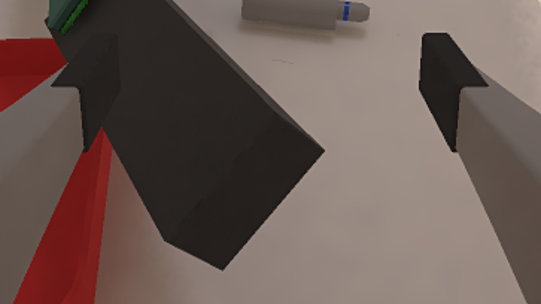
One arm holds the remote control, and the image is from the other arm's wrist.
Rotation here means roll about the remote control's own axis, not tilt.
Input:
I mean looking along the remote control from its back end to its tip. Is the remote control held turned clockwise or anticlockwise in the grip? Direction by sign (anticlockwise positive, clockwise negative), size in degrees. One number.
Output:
13

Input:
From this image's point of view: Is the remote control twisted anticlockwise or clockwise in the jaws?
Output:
Clockwise

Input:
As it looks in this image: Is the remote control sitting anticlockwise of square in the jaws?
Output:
No
